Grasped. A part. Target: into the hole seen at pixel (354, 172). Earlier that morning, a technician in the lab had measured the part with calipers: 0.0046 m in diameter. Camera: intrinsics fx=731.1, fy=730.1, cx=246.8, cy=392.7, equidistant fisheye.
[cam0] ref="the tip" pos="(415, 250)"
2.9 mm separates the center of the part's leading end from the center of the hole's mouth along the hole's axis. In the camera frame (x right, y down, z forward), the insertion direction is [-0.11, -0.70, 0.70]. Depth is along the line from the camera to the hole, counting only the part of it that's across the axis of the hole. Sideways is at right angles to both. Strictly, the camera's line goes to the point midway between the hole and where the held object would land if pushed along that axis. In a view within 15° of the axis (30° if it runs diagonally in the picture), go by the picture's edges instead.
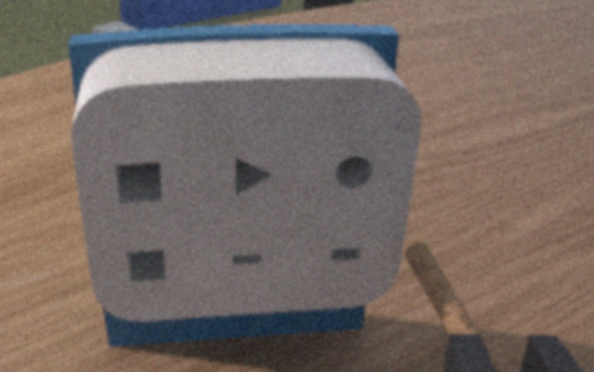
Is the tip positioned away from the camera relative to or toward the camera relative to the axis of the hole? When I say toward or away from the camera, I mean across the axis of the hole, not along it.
Away
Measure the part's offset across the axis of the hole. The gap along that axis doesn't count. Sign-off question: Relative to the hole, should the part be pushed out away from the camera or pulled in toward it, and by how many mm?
In toward the camera, 19.2 mm
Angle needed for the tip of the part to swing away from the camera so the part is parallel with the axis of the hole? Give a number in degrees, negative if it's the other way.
17
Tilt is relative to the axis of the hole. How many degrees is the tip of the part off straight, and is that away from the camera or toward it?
17°, toward the camera
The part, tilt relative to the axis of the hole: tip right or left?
Left
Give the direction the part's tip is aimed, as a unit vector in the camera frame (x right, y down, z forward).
[-0.30, -0.81, 0.50]
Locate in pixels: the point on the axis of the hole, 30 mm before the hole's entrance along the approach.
(403, 273)
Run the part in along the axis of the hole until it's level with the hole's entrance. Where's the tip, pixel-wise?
(411, 242)
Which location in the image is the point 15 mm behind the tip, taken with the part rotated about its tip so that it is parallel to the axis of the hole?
(440, 300)
